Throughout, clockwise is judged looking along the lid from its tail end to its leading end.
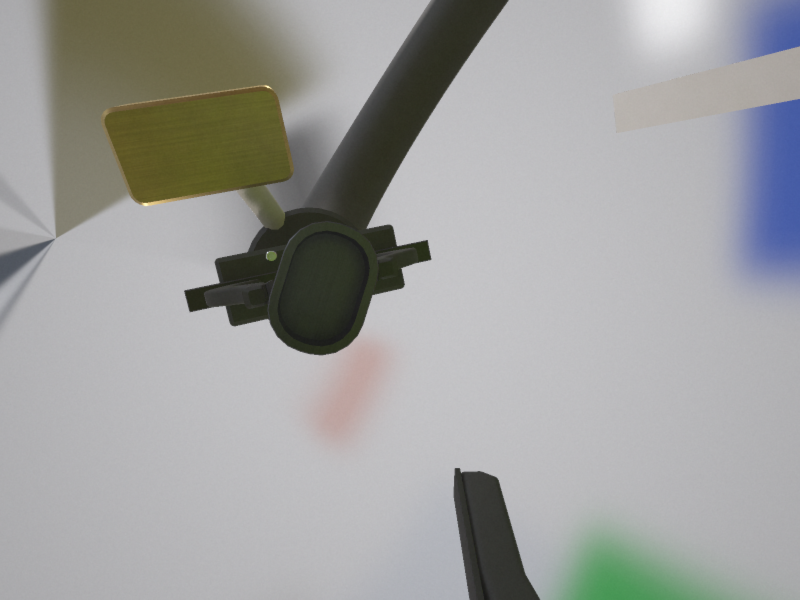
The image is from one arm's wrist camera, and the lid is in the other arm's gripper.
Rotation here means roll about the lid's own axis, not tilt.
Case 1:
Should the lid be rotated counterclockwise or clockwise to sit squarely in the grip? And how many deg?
clockwise, 30°
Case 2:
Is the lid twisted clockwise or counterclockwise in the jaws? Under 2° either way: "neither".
counterclockwise
